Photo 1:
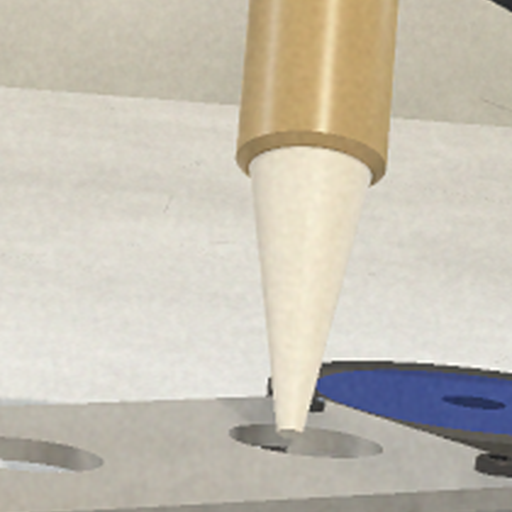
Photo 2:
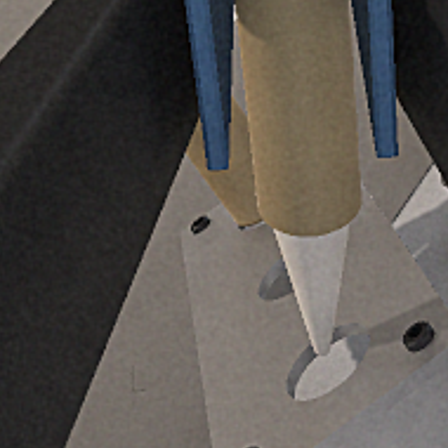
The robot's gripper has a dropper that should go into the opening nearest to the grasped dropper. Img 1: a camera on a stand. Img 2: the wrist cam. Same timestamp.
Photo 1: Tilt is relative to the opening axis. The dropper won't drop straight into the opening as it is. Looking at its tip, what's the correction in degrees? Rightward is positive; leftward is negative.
-1.8°
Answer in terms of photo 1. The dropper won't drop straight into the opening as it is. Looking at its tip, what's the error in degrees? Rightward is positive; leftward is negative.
+1.8°
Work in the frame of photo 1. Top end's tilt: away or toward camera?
away
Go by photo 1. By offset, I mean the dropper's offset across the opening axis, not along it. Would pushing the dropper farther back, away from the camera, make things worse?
No
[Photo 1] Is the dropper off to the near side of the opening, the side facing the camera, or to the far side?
near
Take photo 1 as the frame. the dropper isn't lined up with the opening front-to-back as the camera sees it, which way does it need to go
back, away from the camera
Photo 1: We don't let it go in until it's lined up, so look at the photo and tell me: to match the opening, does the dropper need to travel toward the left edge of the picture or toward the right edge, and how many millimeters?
Toward the right edge, 1.6 mm
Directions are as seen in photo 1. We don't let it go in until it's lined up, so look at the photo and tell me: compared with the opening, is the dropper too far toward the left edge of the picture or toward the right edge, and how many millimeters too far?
Toward the left edge, 1.6 mm
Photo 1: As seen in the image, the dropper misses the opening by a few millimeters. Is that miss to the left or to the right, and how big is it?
To the left, 1.6 mm
